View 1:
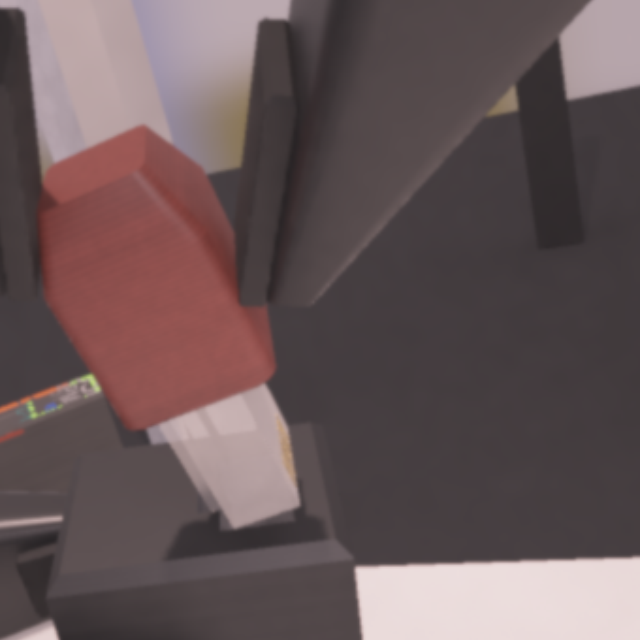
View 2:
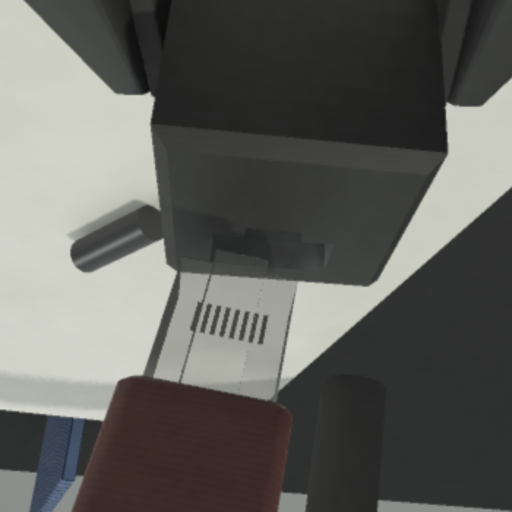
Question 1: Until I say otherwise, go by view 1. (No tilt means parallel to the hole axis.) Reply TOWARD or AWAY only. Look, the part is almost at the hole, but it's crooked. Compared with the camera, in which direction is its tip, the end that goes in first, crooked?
AWAY

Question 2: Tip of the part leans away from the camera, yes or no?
Yes

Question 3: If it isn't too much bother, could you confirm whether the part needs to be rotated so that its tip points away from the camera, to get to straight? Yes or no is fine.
No

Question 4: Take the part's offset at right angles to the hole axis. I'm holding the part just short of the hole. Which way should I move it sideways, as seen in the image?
Left.

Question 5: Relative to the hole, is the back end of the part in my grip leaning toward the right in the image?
No

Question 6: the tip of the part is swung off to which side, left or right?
right

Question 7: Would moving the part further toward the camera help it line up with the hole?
No
